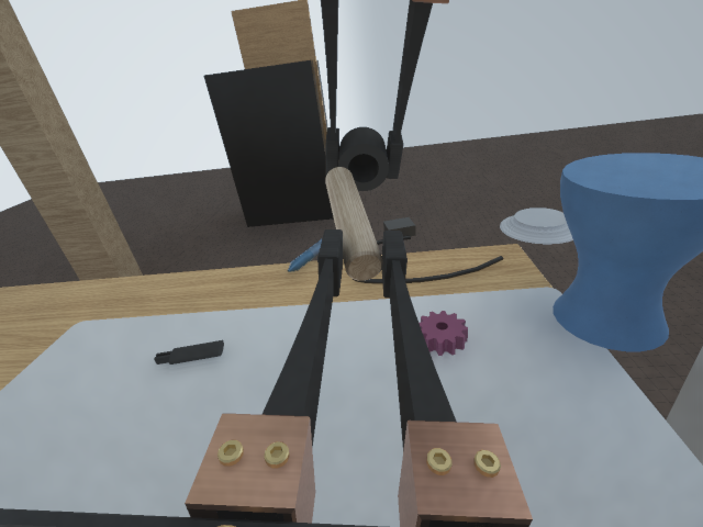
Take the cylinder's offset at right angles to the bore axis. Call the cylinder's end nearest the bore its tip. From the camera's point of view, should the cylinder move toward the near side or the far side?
Toward the near side.
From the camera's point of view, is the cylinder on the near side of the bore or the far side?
The far side.
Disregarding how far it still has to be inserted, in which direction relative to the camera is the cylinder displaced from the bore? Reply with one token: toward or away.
away
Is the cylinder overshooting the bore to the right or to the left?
left
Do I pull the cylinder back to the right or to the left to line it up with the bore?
right
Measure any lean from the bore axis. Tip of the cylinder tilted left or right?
Left
